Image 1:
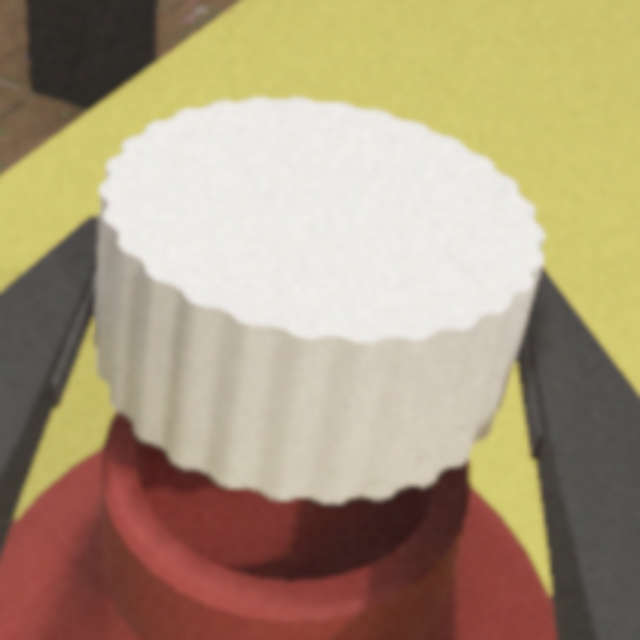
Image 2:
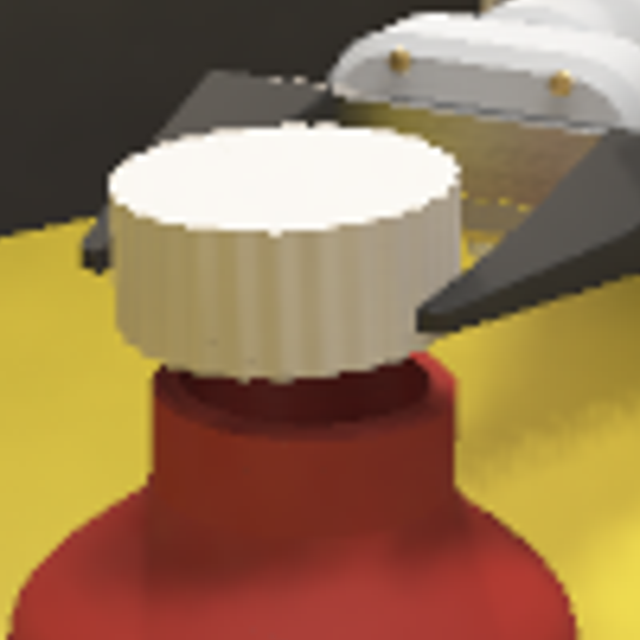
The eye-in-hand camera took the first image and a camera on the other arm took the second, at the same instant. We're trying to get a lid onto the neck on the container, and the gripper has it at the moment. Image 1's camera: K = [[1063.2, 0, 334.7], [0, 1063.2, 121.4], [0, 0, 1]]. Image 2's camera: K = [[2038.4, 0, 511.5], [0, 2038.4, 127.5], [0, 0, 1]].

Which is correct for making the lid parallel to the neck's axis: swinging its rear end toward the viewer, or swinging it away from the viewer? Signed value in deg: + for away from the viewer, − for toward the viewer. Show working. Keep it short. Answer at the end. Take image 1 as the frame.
Leading end at (302, 343)
20 mm back along its center line: (322, 221)
If it were straight, that would be at (314, 226)
The difference has a component of 6.1 px away from the viewer
At about 4.64 px/mm, that's 6.1 / 4.64 = 1.3 mm
Its rear end leans asin(1.3 / 20) = 4° that way, so its leading end points toward the viewer
=> -4
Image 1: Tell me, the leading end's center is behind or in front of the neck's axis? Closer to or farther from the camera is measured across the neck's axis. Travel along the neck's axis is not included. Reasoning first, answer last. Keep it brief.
Image 1: leading end at (302, 343), neck at (289, 447)
Image 2: leading end at (290, 311), neck at (306, 376)
Let g be the gap along the axis, d the offset away from image 1's camera, and s the offset to the right in image 1
s ≈ 0.2 mm
In image 1 it looks 13.7 mm out along the axis: 0.67 g + 0.74 d = 13.7
In image 2 it looks 10.5 mm out along the axis: 0.93 g - 0.32 d + 0.15 s = 10.5
Solving: g = 13.4 mm, d = 6.3 mm
=> behind
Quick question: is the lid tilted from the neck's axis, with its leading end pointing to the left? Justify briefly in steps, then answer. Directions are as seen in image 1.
Leading end at (302, 343)
20 mm back along its center line: (322, 221)
If it were straight, that would be at (314, 226)
The difference has a component of 6.9 px to the right
At about 7.81 px/mm, that's 6.9 / 7.81 = 0.9 mm
Its rear end leans asin(0.9 / 20) = 3° that way, so its leading end points to the left
=> yes
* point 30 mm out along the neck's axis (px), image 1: (307, 278)
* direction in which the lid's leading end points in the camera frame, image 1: [-0.14, 0.88, 0.45]
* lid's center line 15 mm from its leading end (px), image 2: (287, 224)
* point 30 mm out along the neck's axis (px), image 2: (312, 204)
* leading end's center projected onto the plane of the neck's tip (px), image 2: (288, 388)
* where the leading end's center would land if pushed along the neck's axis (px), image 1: (294, 413)
